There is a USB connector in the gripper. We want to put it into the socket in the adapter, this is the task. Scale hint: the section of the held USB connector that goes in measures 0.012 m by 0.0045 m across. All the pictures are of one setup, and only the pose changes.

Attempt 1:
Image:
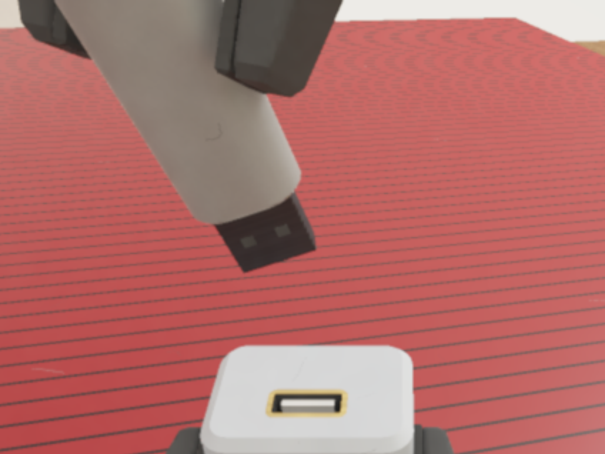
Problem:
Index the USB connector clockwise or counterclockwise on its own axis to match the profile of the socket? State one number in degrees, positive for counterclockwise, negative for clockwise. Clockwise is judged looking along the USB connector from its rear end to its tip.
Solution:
-8.9
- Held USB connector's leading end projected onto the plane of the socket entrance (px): x=298, y=398

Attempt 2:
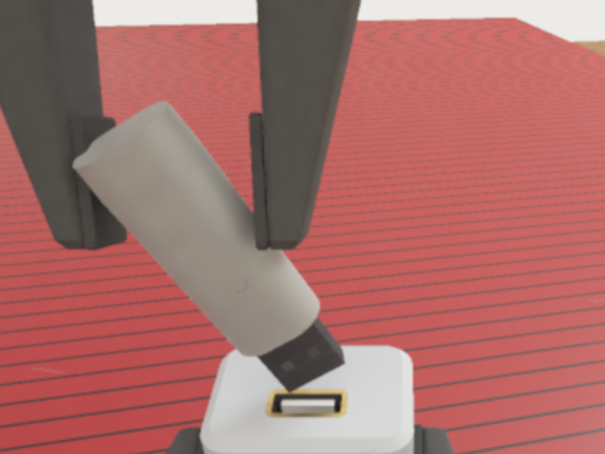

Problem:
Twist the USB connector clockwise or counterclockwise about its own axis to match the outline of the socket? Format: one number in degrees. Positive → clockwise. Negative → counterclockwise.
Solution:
10.8
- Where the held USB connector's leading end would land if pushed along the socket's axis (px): x=318, y=387

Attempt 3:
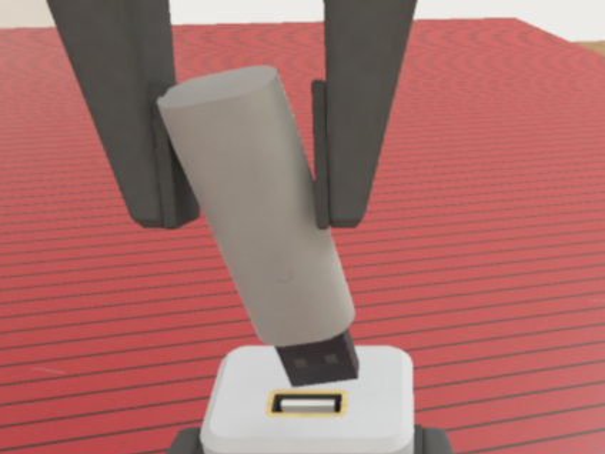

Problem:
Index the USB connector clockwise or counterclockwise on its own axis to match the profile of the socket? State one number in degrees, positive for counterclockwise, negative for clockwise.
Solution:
1.1
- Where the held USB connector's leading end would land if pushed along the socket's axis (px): x=329, y=405
